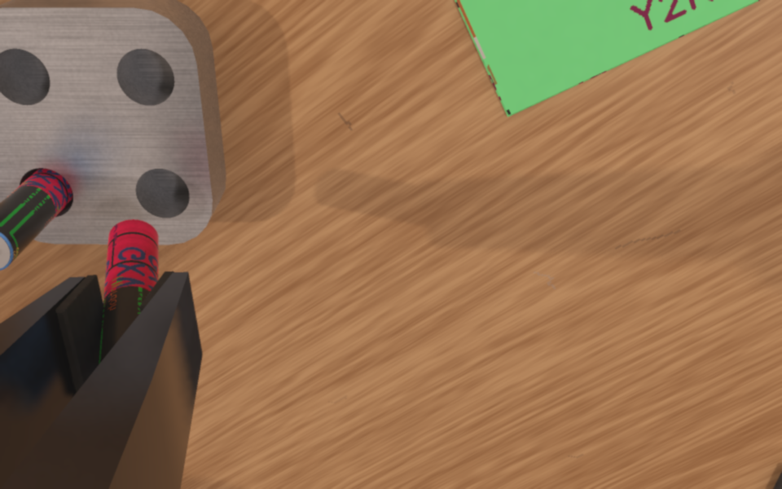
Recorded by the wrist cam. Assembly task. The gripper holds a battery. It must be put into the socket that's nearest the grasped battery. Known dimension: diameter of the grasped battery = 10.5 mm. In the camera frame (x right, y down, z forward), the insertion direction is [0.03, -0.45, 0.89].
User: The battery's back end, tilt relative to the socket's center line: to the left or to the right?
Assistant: right

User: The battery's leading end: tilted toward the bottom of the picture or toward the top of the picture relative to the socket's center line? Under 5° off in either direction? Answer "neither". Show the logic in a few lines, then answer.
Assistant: Leading end at (133, 237)
20 mm back along its center line: (131, 299)
If it were straight, that would be at (102, 282)
The difference has a component of 19.5 px toward the bottom of the picture
At about 4.4 px/mm, that's 19.5 / 4.4 = 4.4 mm
Its back end leans asin(4.4 / 20) = 13° that way, so its leading end points toward the top of the picture
Final answer: up

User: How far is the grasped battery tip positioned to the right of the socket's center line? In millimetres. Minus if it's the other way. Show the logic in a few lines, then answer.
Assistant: Leading end at (133, 237), socket at (162, 193)
Gap along the axis ≈ 18.6 mm
Pushed straight in, it lands at (158, 202)
Its miss has a component of 5.9 px to the left
Scale that way ≈ 4.13 px/mm
Offset = 5.9 / 4.13 = 1.4 mm
Final answer: -1.4

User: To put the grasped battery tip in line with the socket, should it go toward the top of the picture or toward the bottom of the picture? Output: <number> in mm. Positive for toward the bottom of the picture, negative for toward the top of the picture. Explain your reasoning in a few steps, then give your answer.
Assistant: Leading end at (133, 237), socket at (162, 193)
Gap along the axis ≈ 18.6 mm
Pushed straight in, it lands at (158, 202)
Its miss has a component of 9.2 px toward the bottom of the picture
Scale that way ≈ 3.85 px/mm
Offset = 9.2 / 3.85 = 2.4 mm
Final answer: -2.4
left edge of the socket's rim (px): (135, 193)
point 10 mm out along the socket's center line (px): (150, 211)
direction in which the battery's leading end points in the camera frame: [-0.21, -0.63, 0.75]
